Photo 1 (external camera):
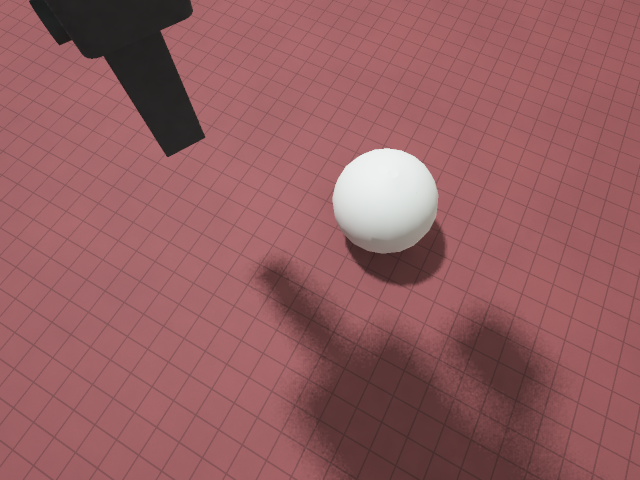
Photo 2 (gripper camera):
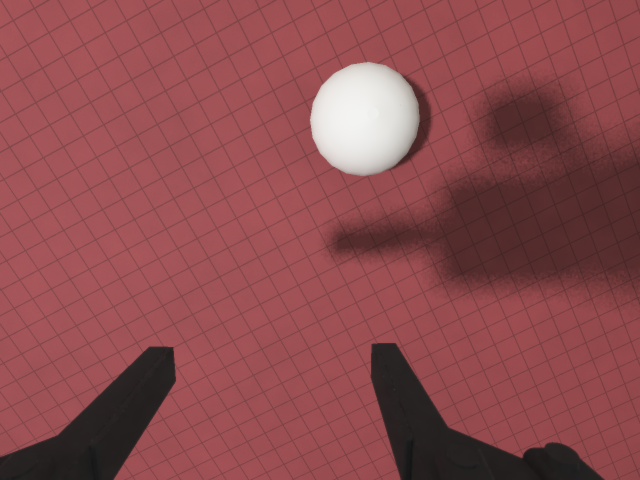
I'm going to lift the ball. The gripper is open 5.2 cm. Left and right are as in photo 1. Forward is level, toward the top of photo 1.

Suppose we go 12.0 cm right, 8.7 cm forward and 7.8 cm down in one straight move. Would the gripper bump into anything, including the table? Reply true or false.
false
